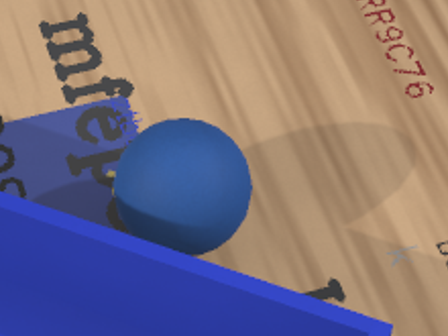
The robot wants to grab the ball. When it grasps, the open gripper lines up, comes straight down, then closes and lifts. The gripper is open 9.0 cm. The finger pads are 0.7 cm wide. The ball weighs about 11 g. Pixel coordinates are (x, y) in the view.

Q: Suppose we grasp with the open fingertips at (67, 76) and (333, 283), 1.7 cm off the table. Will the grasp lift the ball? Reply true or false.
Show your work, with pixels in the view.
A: Way in: clear.
The fingers overlap it by 1.6 cm from their tips.
Width at the pads: 3.2 cm
Once gripped, the pads press on it about 10° from head-on.
Weight: about 11 g
Center of mass: (182, 187), 0.4 cm horizontally from the middle of where it's gripped
The pads can hold that.
Answer: true
